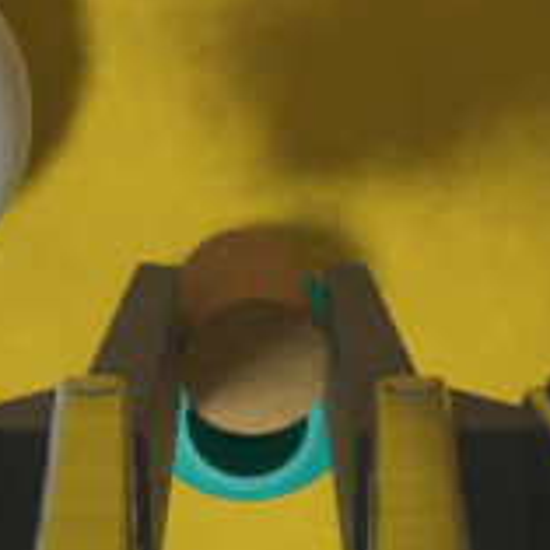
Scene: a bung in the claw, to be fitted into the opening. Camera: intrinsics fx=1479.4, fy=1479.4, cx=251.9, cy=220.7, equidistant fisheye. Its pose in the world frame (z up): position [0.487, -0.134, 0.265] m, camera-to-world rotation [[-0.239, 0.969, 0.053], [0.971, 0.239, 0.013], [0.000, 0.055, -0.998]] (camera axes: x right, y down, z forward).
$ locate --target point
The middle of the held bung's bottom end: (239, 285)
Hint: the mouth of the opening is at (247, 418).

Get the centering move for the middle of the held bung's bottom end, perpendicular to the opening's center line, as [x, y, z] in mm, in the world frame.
[19.8, 6.0, 0.0]

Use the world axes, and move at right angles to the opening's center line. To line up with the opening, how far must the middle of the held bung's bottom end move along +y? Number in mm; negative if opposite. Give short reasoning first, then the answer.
Move right ≈ 1.0 mm, along [-0.24, 0.97, 0.00]
Move toward the bottom of the picture ≈ 20.7 mm, along [0.97, 0.24, 0.00]
y: 1.0 × 0.97 + 20.7 × 0.24 = 5.9 mm
So: 5.9

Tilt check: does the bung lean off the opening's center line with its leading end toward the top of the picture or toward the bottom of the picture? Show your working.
Leading end at (239, 285)
20 mm back along its center line: (251, 348)
If it were straight, that would be at (238, 301)
The difference has a component of 47.8 px toward the bottom of the picture
At about 7.79 px/mm, that's 47.8 / 7.79 = 6.1 mm
Its tail end leans asin(6.1 / 20) = 18° that way, so its leading end points toward the top of the picture
So: up

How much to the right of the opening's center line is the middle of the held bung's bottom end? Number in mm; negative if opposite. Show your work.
Leading end at (239, 285), opening at (247, 418)
Gap along the axis ≈ 9.2 mm
Pushed straight in, it lands at (240, 279)
Its miss has a component of 7.1 px left
Scale that way ≈ 6.8 px/mm
Offset = 7.1 / 6.8 = 1.0 mm
So: -1.0

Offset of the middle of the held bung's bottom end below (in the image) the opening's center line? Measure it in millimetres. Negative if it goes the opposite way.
-20.7

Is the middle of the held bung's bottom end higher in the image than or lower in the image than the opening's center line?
higher

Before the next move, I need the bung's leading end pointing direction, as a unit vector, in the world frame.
[-0.28, -0.16, -0.95]

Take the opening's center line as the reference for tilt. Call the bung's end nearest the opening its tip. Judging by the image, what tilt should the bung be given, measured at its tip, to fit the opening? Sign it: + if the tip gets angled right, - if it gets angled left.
5°

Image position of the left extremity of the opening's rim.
(185, 418)

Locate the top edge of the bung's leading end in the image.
(241, 229)

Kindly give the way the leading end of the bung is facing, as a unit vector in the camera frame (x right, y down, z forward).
[-0.08, -0.36, 0.93]

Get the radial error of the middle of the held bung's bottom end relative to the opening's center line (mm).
20.7 mm
